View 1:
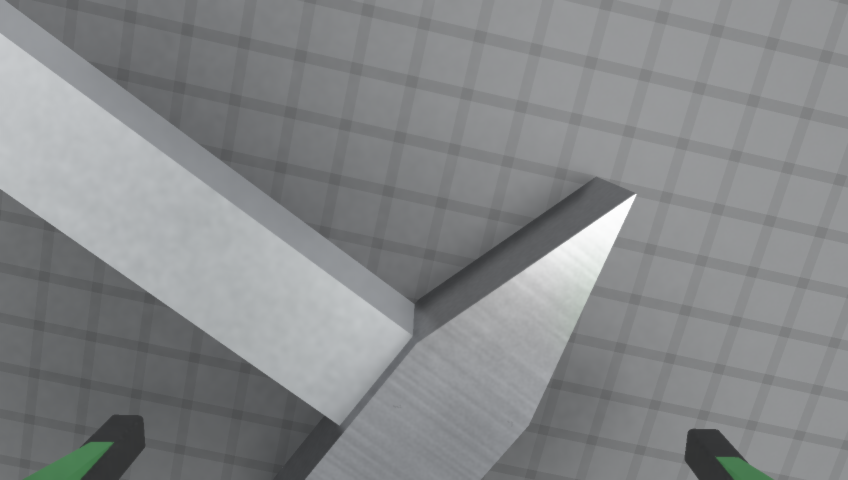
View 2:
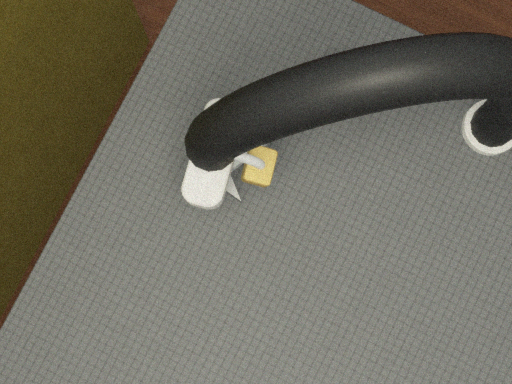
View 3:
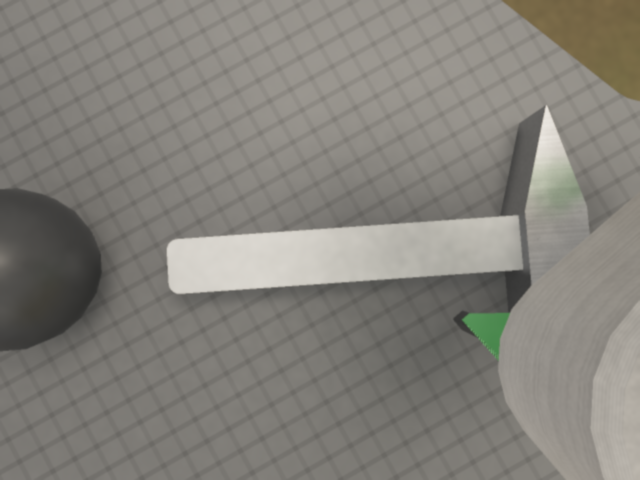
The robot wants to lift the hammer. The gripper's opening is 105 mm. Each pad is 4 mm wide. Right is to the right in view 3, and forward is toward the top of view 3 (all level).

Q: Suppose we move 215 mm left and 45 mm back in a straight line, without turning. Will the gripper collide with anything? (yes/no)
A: no
